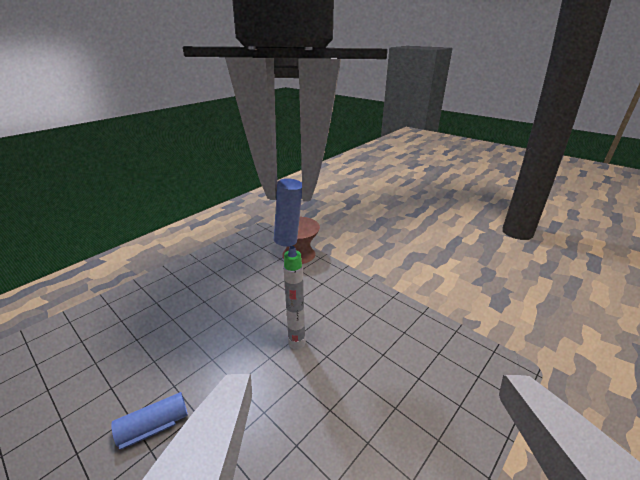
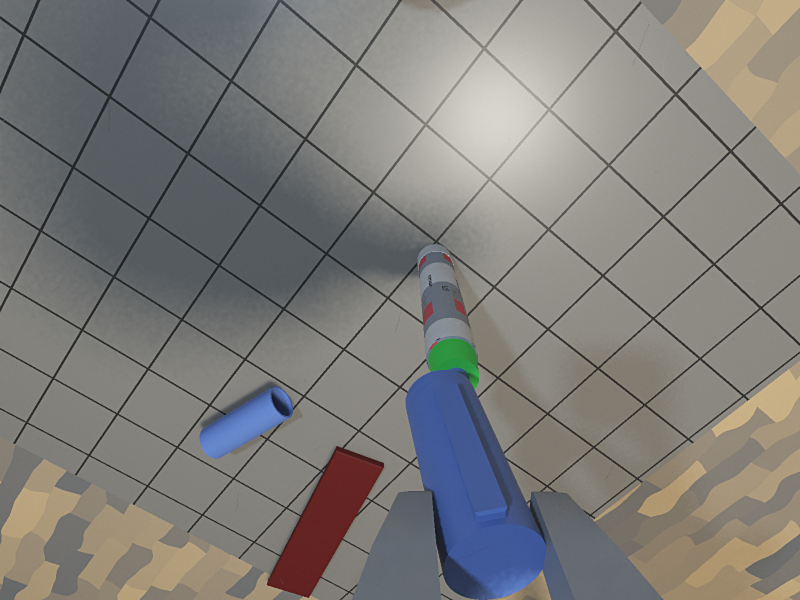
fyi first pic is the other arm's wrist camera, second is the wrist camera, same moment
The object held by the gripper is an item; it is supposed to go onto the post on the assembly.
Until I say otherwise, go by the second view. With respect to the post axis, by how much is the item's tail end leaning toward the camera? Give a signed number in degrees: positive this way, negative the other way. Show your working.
If it were straight, the item would be seen about 35° from end-on
It's seen about 37° from end-on
Its tail end leans 37 - 35 = 2° away from the camera, so its leading end points toward the camera
So: -2
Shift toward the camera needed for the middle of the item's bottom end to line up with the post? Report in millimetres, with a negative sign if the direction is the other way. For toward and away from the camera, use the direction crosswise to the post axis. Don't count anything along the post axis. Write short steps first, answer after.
The second view: leading end at [440, 399], post at [458, 392]
The first view: leading end at [285, 240], post at [292, 247]
Let g be the gap along the axis, d the offset away from the second view's camera, and s the offset to the right in the second view
s ≈ -5.4 mm
In the second view it looks 1.0 mm out along the axis: 0.57 g + 0.82 d + 0.03 s = 1.0
In the first view it looks 6.5 mm out along the axis: 0.83 g - 0.55 d - 0.01 s = 6.5
Solving: g = 6.0 mm, d = -2.7 mm
So: -2.7
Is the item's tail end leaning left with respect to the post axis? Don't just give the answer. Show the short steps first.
Leading end at [440, 399]
50 mm back along its center line: [493, 556]
If it were straight, that would be at [459, 557]
The difference has a component of 33.9 px right
At about 5.38 px/mm, that's 33.9 / 5.38 = 6.3 mm
Its tail end leans asin(6.3 / 50) = 7° that way, so its leading end points left
So: No
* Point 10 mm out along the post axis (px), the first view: [291, 237]
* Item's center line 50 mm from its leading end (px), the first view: [290, 185]
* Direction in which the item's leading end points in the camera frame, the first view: [-0.13, 0.83, 0.54]
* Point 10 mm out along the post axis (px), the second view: [462, 414]
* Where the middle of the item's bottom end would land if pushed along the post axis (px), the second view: [438, 387]
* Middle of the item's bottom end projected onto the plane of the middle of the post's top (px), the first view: [285, 245]
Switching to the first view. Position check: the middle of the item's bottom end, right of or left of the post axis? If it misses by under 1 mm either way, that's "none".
Left
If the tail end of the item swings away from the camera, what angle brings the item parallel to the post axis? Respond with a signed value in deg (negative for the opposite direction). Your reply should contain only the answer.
2
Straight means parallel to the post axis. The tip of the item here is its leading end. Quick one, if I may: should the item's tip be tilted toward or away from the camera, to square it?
Toward
